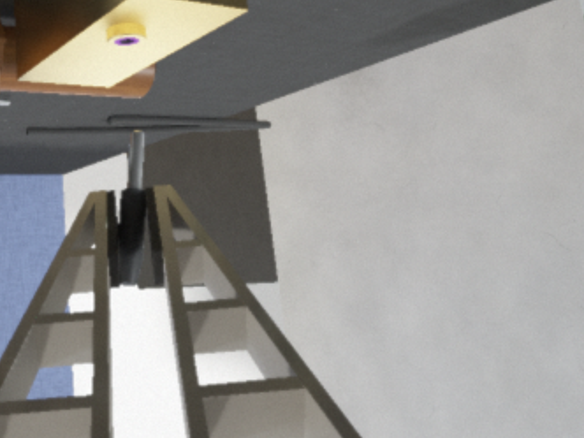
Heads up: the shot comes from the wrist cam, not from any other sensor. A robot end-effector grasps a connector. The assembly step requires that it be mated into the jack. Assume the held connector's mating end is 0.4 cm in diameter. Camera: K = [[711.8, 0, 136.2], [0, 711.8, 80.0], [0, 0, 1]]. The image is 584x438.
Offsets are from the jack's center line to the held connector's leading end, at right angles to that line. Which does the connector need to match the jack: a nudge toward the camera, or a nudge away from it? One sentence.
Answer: It needs a nudge away from the camera.
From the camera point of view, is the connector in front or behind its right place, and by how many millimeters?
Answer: In front, 3 mm
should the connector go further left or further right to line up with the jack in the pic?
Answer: further left
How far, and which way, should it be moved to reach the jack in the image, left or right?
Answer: 1 mm left
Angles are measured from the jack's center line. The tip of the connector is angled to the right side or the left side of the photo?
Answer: It is angled to the right side.
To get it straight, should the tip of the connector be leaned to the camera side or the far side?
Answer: Lean it 13° to the camera side.
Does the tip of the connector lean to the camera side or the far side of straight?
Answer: It leans to the far side, by 13°.
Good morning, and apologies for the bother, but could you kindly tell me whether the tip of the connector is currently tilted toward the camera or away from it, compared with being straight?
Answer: Away
